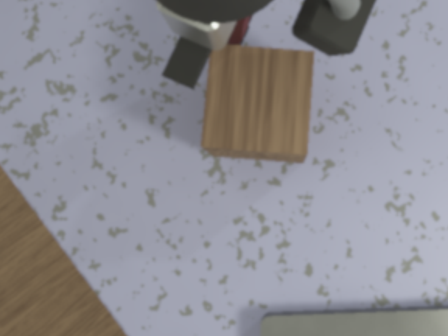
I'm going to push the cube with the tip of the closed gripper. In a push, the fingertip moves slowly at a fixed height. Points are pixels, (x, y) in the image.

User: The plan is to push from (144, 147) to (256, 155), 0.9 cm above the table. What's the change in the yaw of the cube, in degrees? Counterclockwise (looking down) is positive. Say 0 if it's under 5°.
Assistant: 42
